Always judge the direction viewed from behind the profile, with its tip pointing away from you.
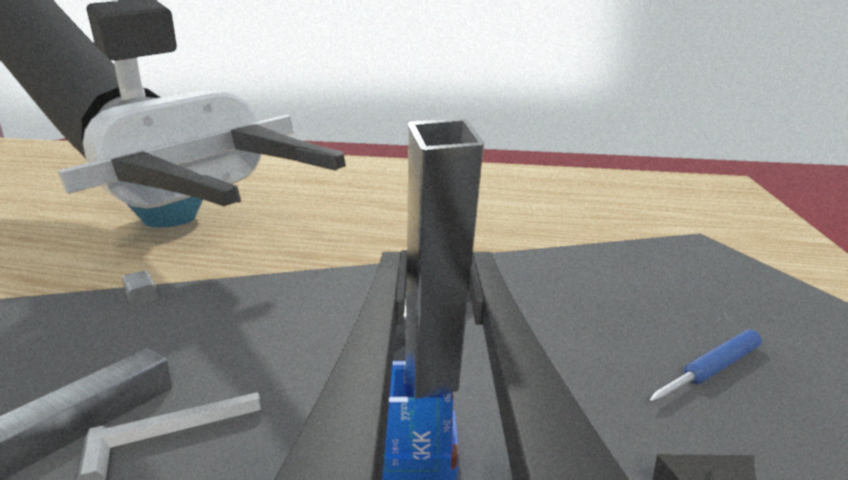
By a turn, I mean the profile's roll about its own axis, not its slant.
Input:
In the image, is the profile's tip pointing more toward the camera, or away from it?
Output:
Away

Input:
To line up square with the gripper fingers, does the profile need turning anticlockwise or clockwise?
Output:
Clockwise
